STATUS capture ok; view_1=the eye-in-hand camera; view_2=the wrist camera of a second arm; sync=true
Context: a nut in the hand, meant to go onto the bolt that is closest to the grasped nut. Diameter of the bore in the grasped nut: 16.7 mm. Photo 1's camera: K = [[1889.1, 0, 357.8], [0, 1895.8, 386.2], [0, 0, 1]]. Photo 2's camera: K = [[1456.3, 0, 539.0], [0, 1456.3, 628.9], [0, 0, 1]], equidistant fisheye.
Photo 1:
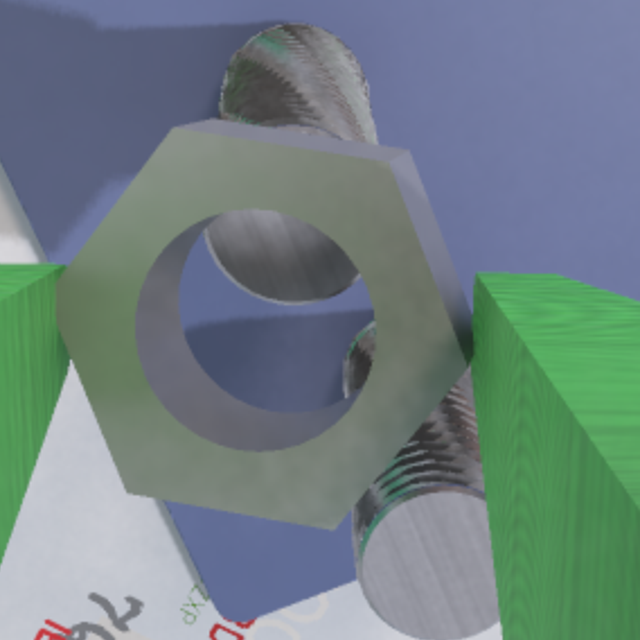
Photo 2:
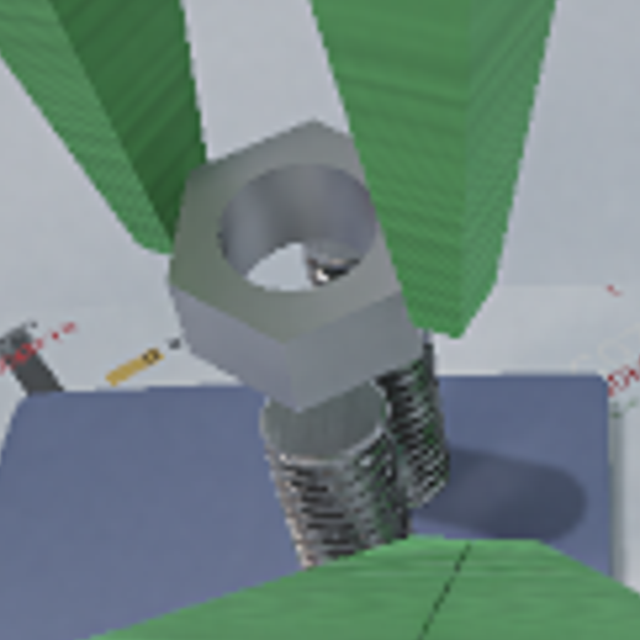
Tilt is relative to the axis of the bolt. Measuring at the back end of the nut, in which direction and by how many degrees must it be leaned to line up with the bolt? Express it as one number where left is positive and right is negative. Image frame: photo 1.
-9°
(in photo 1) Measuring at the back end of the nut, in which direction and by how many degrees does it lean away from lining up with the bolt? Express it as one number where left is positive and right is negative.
+9°
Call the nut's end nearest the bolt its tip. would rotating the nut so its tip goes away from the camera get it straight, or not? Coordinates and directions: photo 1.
no
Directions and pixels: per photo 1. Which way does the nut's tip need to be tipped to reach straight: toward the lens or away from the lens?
Toward the lens, by 9°.
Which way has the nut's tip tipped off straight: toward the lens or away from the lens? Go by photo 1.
Away from the lens, by 9°.
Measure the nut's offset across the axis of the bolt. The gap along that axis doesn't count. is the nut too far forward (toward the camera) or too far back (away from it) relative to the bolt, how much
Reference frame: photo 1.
too far back, 2.3 mm
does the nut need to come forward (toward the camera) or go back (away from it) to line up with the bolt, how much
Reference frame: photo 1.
forward, 2.3 mm
